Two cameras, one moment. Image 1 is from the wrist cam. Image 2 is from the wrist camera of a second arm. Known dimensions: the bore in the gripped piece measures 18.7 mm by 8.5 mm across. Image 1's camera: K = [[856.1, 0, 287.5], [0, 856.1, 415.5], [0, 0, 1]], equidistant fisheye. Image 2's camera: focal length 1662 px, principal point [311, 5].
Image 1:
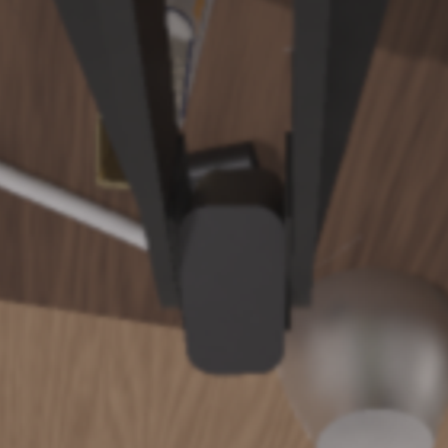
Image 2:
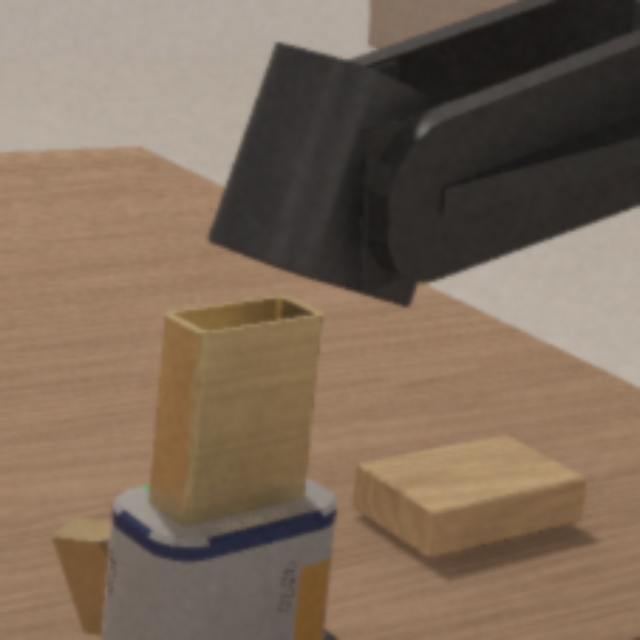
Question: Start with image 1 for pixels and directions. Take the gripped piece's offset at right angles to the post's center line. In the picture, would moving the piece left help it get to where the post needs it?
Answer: Yes
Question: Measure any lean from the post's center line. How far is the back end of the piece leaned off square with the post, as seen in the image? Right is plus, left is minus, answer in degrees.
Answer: -4°
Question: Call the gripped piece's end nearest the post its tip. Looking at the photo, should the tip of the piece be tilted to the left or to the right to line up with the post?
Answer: To the left.
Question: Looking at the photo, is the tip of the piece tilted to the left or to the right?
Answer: To the right.
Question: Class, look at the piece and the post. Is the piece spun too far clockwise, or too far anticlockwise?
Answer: anticlockwise
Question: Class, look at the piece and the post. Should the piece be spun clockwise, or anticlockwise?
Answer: clockwise
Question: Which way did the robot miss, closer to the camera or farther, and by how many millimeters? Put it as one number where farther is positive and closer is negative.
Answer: +6 mm
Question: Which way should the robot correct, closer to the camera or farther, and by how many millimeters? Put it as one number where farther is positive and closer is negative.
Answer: -6 mm
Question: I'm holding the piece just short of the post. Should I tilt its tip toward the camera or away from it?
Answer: Toward the camera.
